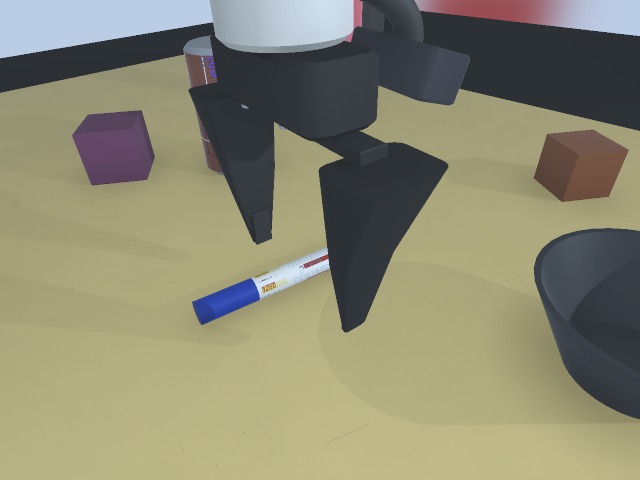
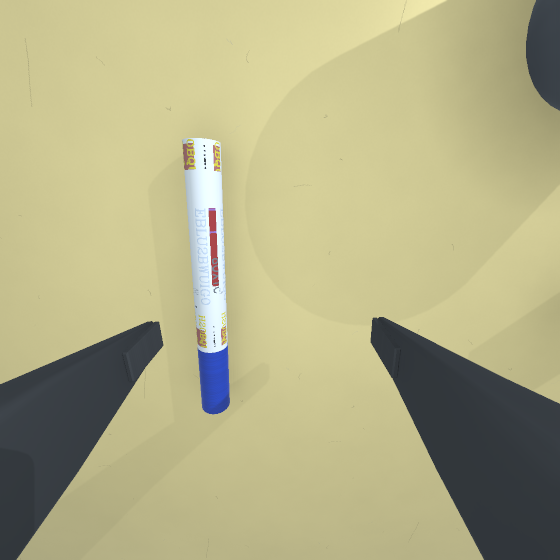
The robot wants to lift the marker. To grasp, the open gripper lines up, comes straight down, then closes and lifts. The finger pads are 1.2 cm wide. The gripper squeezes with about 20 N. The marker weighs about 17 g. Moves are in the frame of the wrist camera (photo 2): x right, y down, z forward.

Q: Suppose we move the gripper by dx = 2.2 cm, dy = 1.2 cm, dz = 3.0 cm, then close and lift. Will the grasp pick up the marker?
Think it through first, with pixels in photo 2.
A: Open fingertips: (225, 344) and (392, 341)
Their height above the table: 0.5 cm
Way in: a finger hits the marker at (212, 352).
Answer: No
